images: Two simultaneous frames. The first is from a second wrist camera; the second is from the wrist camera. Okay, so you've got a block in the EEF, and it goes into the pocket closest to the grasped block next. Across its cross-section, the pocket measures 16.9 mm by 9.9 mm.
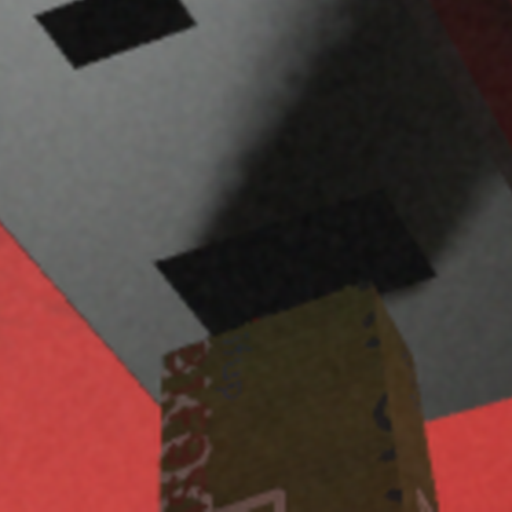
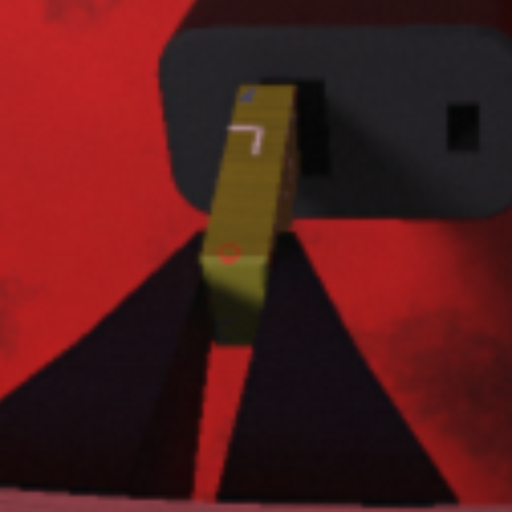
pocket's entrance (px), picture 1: (296, 269)
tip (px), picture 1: (288, 345)
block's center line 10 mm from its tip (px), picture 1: (299, 489)
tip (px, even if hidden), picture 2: (270, 124)
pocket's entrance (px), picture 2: (296, 128)
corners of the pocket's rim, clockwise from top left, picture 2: (259, 79), (324, 79), (332, 176), (269, 176)
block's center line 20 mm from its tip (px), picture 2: (256, 202)
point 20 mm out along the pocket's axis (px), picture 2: (274, 195)
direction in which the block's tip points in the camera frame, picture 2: [0.00, -0.47, 0.88]
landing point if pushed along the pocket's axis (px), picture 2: (273, 116)
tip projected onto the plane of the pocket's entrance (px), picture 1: (287, 306)
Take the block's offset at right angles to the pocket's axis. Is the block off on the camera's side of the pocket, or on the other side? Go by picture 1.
the other side
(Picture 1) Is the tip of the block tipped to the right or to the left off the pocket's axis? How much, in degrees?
3° left
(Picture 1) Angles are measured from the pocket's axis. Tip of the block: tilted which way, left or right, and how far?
3° to the left
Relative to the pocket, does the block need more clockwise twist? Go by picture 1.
No.
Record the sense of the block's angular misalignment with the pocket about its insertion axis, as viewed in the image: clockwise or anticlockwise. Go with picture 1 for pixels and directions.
clockwise
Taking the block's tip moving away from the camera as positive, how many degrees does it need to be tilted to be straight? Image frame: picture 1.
-6°
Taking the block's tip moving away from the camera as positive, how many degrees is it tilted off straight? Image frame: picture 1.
6°
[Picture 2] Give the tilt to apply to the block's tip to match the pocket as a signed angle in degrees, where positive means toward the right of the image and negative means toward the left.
+6°
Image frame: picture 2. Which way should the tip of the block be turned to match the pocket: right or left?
Right
